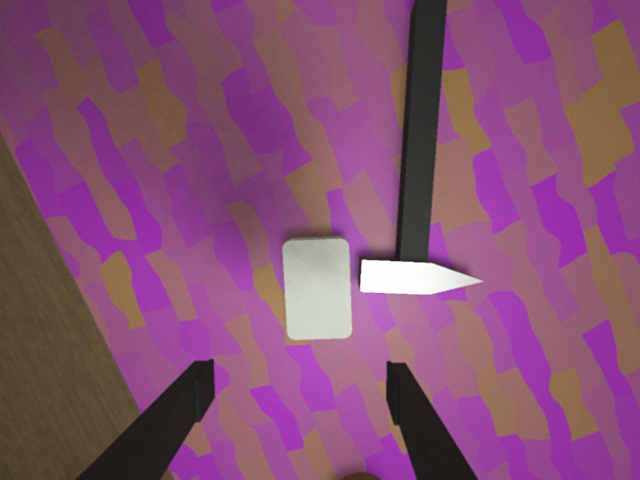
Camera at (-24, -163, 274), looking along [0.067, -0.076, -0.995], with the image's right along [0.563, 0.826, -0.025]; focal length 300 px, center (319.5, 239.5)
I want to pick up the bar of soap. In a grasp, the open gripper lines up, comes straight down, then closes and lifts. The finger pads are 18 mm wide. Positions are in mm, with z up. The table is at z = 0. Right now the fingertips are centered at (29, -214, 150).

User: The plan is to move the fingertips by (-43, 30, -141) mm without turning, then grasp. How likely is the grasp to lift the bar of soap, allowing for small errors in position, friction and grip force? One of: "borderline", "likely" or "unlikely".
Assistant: borderline
